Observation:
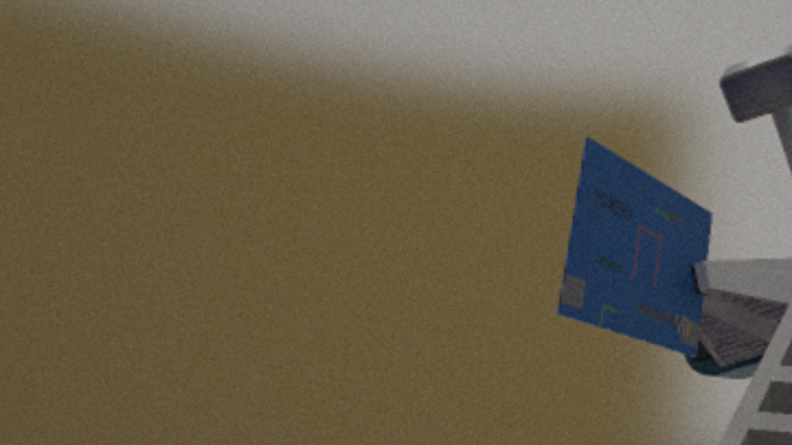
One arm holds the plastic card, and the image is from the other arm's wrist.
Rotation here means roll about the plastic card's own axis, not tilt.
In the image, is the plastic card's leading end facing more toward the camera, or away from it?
toward
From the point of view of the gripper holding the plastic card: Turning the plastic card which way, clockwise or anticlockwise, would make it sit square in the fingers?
clockwise
